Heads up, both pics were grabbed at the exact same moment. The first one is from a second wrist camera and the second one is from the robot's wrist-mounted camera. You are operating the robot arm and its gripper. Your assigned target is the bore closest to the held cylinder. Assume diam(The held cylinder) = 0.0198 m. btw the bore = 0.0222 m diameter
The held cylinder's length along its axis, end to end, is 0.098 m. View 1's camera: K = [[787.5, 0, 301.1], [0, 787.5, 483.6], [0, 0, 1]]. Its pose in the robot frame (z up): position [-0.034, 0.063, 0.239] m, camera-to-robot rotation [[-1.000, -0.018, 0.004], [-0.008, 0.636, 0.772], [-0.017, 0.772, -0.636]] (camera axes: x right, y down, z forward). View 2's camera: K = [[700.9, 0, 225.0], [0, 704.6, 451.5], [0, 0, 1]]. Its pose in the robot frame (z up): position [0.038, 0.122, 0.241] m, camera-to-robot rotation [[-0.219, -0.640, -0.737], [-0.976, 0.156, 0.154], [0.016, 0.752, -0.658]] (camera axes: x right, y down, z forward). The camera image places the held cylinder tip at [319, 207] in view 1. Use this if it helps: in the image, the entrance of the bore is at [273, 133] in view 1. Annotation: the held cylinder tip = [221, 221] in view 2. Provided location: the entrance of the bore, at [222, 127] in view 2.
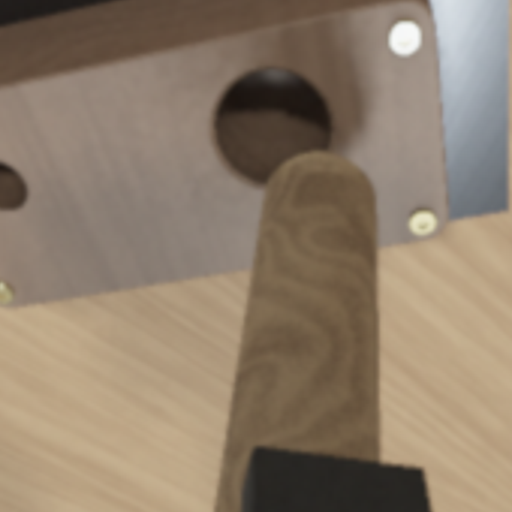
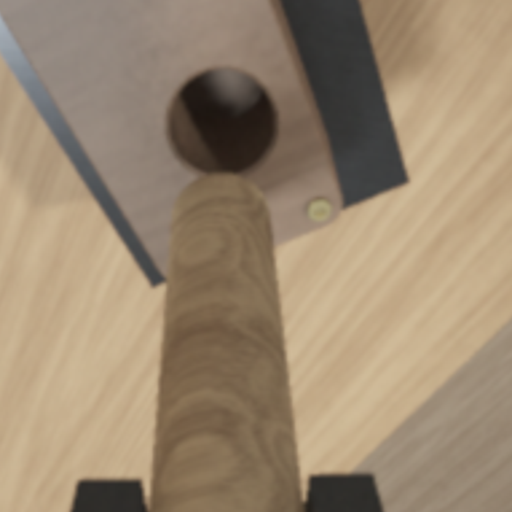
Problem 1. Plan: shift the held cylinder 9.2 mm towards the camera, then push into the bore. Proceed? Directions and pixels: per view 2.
No. Tilt the held cylinder's back end 2° away from the camera, pivoting on its tip. Then make that move, and push it straight in.
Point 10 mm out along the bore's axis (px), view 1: [270, 160]
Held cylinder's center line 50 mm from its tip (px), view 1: [305, 411]
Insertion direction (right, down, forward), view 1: [0.02, -0.77, 0.64]
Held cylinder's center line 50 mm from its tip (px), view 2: [224, 390]
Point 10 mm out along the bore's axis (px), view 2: [222, 150]
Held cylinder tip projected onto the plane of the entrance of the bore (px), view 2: [220, 170]
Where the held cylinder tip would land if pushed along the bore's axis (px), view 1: [320, 146]
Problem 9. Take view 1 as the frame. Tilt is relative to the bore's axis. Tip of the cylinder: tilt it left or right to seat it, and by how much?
Left by 2°
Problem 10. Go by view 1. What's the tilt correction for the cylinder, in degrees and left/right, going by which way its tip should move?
2° left
